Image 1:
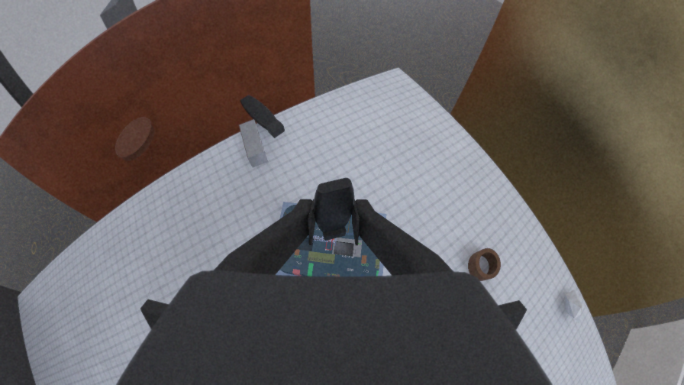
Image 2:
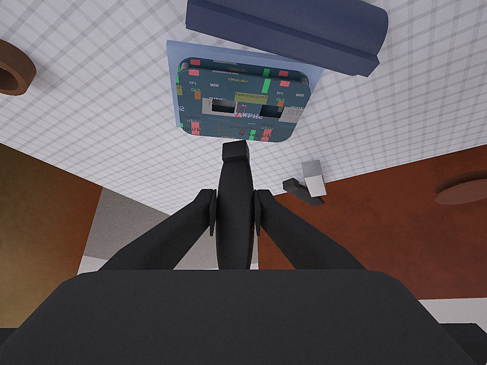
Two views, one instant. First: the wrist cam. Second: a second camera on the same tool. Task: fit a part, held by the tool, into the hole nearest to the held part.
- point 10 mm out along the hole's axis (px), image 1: (344, 246)
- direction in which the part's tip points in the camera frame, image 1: [-0.04, 0.39, 0.92]
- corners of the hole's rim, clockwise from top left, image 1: (335, 241), (353, 243), (352, 256), (333, 254)
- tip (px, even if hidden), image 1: (333, 231)
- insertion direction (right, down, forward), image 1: [-0.03, 0.43, 0.90]
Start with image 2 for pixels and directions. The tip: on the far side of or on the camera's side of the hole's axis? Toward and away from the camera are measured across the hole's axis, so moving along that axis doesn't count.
far side
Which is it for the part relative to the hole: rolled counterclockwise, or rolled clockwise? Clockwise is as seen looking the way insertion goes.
counterclockwise
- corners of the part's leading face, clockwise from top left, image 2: (223, 143), (245, 139), (248, 149), (227, 152)
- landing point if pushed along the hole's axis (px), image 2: (236, 113)
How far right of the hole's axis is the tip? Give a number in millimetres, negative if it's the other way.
+10
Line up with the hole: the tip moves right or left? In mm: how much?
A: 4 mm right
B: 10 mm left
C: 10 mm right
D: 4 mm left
B
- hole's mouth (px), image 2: (223, 106)
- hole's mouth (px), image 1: (343, 248)
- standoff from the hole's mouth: 30 mm
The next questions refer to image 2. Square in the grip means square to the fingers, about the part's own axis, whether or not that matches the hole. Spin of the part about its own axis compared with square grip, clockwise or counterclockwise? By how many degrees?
counterclockwise, 15 deg
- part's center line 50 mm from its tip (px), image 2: (235, 213)
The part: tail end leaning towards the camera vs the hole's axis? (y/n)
yes
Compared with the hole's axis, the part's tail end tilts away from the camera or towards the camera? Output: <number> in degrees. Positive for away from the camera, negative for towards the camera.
-2
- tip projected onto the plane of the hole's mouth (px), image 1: (333, 241)
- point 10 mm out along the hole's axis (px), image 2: (223, 116)
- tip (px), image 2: (236, 146)
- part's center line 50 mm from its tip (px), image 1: (333, 209)
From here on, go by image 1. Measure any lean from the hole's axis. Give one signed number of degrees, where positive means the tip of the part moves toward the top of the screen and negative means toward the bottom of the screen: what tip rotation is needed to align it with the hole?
-2
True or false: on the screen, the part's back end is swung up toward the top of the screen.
False
